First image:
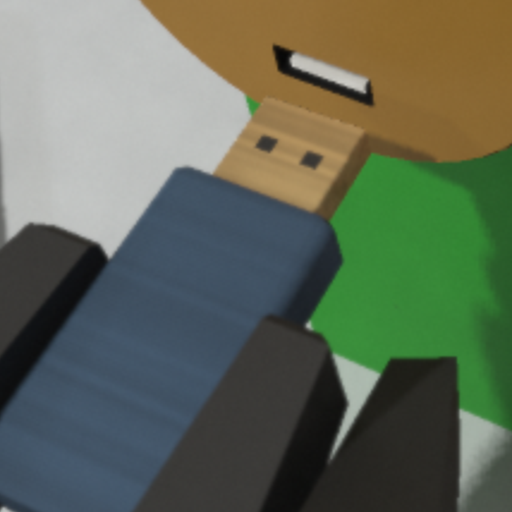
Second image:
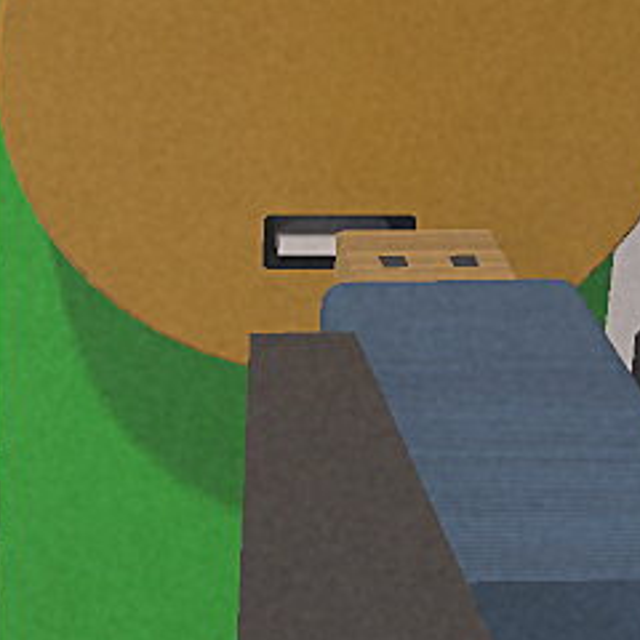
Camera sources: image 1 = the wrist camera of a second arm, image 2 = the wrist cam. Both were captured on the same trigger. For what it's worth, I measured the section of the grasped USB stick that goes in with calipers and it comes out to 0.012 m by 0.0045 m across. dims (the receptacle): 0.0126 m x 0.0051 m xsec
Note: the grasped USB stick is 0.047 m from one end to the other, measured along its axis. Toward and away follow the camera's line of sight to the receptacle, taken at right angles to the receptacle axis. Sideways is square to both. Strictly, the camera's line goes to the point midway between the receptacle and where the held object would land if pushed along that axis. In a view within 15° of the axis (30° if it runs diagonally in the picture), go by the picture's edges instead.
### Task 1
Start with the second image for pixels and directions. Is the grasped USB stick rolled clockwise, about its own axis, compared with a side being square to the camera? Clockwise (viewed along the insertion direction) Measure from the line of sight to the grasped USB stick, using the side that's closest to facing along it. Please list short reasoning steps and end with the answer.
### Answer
Across its tip, its midline runs from (335, 255) to (487, 253)
Square to the camera, that would run from (340, 284) to (482, 223)
So it's rolled about 25° clockwise
=> yes

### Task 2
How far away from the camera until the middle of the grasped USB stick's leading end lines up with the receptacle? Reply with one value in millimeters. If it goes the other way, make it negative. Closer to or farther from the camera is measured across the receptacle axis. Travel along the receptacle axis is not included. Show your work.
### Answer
The second image: tip at (411, 254), receptacle at (338, 242)
The first image: tip at (319, 123), receptacle at (323, 75)
Let g be the gap along the axis, d the offset away from the second image's camera, and s the offset to the right in the second image
s ≈ 5.0 mm
In the second image it looks 2.7 mm out along the axis: 0.45 g + 0.89 d - 0.03 s = 2.7
In the first image it looks 4.4 mm out along the axis: 0.86 g + 0.32 d - 0.41 s = 4.4
Solving: g = 7.8 mm, d = -0.7 mm
=> +0.7

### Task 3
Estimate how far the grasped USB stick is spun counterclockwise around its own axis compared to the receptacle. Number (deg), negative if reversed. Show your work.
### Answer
Across its tip, its midline runs from (335, 255) to (487, 253)
Matched to the receptacle, that would run from (335, 254) to (487, 254)
So it's rolled about 1° counterclockwise
=> +1

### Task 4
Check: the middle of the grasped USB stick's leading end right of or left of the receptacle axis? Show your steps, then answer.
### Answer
Tip at (411, 254), receptacle at (338, 242)
Gap along the axis ≈ 7.7 mm
Pushed straight in, it lands at (393, 214)
Its miss has a component of 60.8 px right
Scale that way ≈ 12.18 px/mm
Offset = 60.8 / 12.18 = 5.0 mm
=> right

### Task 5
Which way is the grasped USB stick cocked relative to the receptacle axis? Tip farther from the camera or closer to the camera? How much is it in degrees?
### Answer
closer, 1°

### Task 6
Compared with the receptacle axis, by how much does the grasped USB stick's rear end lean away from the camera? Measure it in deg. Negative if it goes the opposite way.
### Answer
+1

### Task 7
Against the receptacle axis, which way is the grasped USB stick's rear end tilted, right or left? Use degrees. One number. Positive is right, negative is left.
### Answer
0

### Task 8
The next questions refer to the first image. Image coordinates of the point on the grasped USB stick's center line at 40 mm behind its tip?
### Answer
(101, 457)

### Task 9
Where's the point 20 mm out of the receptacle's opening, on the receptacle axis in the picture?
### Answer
(226, 211)

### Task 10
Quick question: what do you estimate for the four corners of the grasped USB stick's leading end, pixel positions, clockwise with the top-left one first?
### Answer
(266, 93), (367, 128), (372, 154), (274, 119)

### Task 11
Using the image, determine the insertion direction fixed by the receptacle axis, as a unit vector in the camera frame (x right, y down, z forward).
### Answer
[0.43, -0.74, 0.52]

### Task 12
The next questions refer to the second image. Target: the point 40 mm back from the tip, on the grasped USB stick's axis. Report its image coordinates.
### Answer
(555, 560)

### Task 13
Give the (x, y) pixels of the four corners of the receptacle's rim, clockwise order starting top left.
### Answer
(264, 214), (416, 215), (412, 270), (262, 269)

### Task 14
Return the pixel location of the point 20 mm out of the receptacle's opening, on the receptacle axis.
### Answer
(382, 357)

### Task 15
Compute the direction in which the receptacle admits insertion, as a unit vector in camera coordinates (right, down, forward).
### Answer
[0.04, -0.33, 0.94]

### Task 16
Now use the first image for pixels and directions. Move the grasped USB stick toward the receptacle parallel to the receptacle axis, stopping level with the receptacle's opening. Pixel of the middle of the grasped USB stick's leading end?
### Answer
(354, 73)

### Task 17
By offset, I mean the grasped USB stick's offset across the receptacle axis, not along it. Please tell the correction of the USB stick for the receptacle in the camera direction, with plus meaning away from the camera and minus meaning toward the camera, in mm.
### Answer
+4.3 mm

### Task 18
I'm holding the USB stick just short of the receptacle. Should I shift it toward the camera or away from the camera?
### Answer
I should shift it away from the camera.
